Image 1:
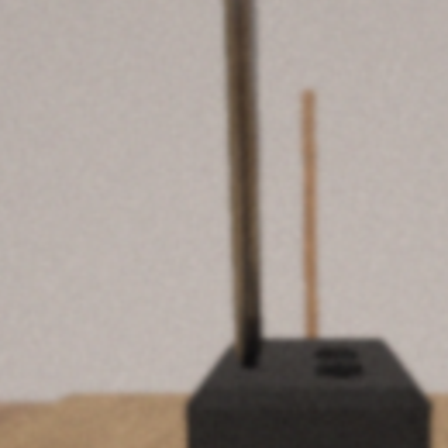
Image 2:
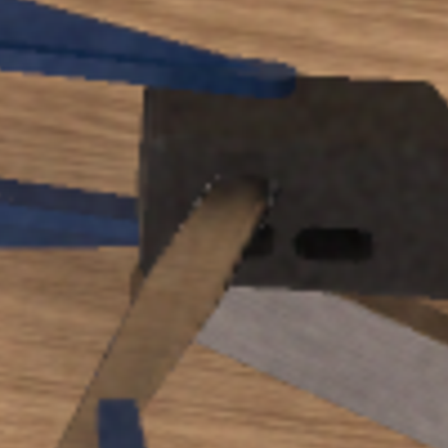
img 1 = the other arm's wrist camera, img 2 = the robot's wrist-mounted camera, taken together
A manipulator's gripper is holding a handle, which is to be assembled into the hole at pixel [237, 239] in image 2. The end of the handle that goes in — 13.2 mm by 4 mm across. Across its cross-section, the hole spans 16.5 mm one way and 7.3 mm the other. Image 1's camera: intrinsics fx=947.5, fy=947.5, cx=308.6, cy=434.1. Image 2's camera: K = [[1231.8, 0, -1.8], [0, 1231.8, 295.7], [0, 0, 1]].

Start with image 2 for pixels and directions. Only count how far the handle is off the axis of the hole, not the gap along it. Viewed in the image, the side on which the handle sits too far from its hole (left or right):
Right

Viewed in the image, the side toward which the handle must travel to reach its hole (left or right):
Left

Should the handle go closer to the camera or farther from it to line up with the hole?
Farther

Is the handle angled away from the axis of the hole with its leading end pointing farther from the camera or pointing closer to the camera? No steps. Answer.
farther

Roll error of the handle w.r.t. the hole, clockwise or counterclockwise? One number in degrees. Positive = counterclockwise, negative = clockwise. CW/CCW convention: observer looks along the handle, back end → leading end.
4
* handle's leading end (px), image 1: x=248, y=358
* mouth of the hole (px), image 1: x=339, y=370
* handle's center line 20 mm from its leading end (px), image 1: x=245, y=221
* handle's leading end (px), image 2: x=249, y=181
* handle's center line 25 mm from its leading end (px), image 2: x=220, y=228
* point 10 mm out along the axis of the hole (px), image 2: x=242, y=260
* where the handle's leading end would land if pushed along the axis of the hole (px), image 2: x=248, y=177
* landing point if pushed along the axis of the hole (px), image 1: x=249, y=369
